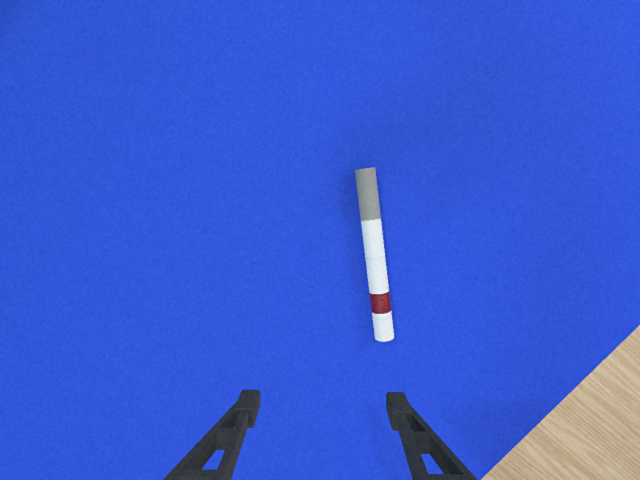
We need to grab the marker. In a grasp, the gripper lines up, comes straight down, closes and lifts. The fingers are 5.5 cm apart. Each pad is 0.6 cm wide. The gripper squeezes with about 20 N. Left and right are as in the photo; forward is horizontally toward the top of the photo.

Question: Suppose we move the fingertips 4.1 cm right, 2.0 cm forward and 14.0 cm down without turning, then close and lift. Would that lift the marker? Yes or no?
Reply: Yes

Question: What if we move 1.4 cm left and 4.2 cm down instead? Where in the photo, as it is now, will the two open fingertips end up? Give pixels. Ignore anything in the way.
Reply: (249, 355) and (348, 356)

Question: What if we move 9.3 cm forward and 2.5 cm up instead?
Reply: (241, 182) and (404, 183)
